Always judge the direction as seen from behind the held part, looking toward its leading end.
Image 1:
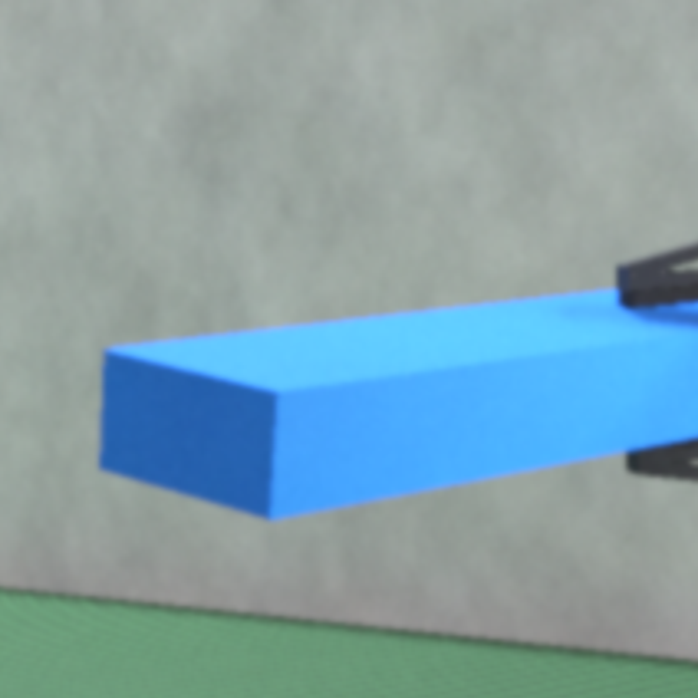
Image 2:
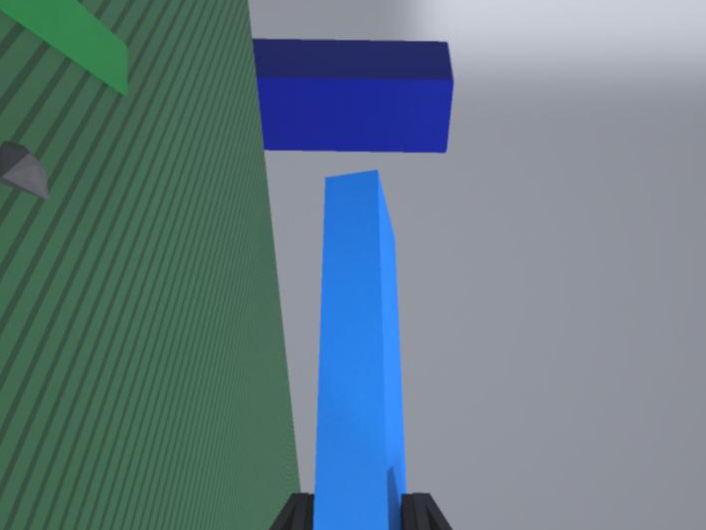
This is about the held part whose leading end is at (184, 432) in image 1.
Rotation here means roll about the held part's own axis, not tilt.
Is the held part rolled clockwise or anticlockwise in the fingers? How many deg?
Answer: 11.5° anticlockwise
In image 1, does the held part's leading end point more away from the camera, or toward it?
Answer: Toward
